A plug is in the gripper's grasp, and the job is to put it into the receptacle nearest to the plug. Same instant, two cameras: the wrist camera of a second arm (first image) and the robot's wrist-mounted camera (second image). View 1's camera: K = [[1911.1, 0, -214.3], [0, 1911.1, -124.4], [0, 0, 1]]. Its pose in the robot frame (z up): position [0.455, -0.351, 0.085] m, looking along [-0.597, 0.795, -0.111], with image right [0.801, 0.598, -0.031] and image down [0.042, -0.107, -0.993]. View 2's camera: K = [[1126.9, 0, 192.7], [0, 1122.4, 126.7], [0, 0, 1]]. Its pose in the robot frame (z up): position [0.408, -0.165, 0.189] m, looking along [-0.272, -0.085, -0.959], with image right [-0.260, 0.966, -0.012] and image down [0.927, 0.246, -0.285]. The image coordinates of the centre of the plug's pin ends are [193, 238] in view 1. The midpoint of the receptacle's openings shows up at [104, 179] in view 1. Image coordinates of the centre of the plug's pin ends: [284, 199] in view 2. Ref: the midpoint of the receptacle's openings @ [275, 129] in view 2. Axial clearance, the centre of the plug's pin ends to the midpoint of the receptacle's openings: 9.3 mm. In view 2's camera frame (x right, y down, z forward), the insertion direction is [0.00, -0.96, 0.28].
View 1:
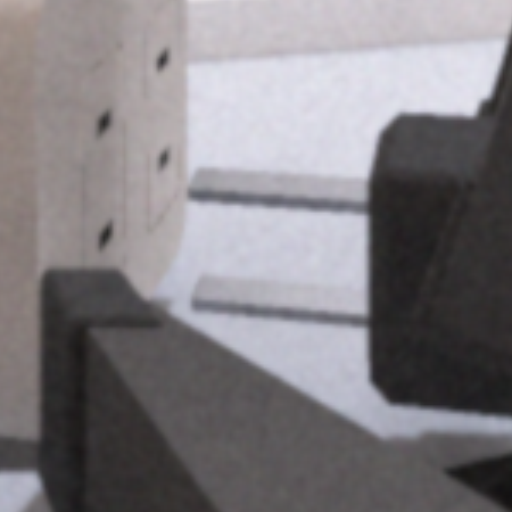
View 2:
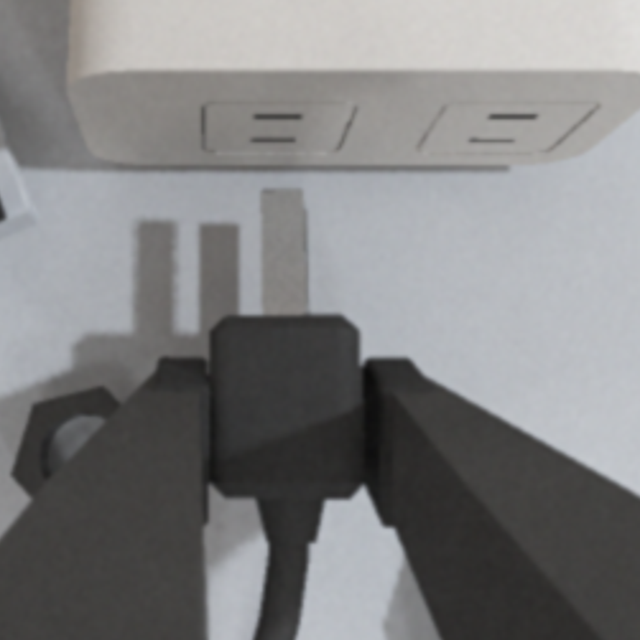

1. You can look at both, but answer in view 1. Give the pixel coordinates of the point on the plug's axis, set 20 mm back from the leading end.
[385, 254]

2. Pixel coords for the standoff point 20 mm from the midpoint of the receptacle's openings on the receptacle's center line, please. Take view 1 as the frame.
[292, 193]

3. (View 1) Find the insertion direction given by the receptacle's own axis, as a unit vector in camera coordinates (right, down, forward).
[-0.93, -0.01, 0.37]

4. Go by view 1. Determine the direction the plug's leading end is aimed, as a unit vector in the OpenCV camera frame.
[-0.93, -0.01, 0.37]

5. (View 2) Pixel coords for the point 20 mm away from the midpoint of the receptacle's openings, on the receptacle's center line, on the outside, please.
[277, 261]

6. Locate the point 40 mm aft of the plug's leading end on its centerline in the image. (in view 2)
[289, 472]

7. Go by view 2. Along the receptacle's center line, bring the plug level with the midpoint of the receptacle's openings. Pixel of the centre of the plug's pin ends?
[283, 140]

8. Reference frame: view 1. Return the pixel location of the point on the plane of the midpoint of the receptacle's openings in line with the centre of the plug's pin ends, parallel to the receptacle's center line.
[108, 231]

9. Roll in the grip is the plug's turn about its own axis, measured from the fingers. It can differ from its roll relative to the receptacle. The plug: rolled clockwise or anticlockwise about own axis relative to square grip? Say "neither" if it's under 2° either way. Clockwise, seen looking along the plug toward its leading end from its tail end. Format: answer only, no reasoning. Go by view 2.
Anticlockwise

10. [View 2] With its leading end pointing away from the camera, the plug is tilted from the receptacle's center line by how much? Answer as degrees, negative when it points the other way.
0

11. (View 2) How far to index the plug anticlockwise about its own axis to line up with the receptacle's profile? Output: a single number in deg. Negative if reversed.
-7

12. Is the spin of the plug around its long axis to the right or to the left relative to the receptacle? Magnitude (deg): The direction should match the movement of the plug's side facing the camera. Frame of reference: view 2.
Left, 7°

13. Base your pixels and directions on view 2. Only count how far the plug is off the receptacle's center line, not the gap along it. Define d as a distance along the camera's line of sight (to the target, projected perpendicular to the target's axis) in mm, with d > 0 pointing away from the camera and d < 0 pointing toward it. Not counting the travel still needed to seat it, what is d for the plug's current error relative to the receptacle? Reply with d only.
6.4

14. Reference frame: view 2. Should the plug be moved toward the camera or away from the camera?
toward the camera

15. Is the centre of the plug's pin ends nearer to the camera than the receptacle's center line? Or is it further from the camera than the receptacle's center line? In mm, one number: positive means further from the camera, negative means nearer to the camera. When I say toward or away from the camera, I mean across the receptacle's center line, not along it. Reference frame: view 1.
3.3

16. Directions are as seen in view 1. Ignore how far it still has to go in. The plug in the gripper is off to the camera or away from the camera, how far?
Away from the camera, 3.3 mm.

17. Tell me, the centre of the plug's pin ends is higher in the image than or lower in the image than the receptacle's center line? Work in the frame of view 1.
Lower

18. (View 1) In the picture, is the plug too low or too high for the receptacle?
It's too low in the picture.
